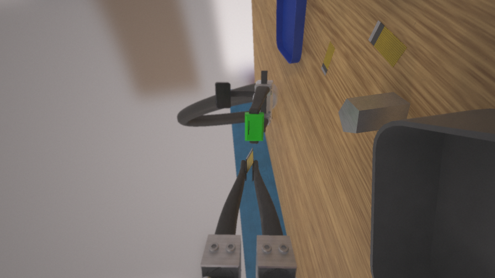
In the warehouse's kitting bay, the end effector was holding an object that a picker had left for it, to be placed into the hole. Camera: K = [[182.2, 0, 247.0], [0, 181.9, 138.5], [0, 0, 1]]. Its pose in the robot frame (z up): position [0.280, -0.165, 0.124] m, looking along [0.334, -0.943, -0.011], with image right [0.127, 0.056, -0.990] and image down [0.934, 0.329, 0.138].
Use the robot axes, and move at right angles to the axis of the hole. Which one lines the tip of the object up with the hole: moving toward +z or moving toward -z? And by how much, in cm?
-z, 0.3 cm
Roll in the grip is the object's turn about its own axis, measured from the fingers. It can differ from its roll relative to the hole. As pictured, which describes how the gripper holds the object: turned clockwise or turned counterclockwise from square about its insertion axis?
It's held turned clockwise from square.
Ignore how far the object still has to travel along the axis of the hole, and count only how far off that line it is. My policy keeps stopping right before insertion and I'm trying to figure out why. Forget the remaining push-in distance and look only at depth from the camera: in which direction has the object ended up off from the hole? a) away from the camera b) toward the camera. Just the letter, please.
a
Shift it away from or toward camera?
Toward
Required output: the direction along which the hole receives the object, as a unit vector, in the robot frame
[0.00, -1.00, -0.06]
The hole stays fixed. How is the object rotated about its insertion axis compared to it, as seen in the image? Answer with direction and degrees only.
clockwise 28 degrees
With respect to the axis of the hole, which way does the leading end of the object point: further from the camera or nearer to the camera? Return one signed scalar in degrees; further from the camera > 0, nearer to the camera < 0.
0
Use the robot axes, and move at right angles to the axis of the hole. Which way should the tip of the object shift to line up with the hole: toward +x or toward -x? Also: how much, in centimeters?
-x, 3.2 cm
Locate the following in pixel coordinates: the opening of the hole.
(248, 127)
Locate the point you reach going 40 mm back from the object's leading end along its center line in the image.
(249, 168)
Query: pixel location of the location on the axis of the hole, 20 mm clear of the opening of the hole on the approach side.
(248, 133)
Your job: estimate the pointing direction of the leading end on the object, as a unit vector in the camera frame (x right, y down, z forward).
[0.01, -0.34, 0.94]
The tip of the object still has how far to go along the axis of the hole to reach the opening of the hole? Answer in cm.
Can't tell exactly from this far: roughly 0 to 0.3 cm. A closer look would settle it.
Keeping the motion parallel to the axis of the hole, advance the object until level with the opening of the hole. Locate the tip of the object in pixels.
(249, 153)
